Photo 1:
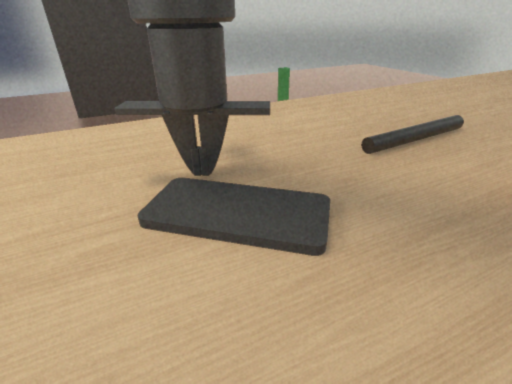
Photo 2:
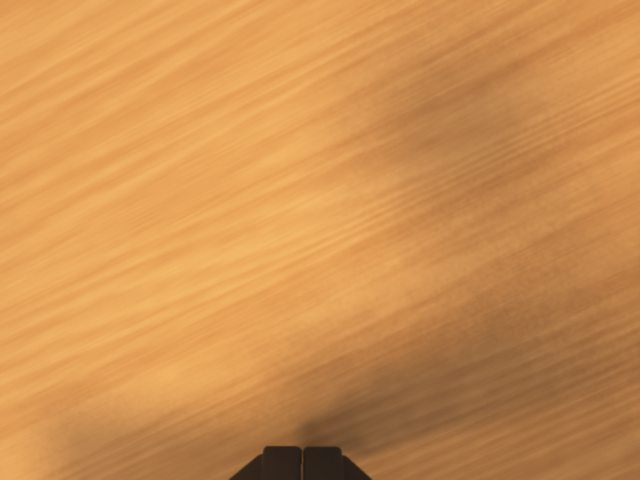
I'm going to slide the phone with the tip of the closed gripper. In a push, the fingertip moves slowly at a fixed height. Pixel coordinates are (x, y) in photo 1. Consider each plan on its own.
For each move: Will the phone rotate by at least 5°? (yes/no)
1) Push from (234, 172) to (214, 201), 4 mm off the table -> yes
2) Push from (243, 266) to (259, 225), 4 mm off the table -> yes
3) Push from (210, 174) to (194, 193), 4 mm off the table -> yes
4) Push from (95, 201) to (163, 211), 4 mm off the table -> no
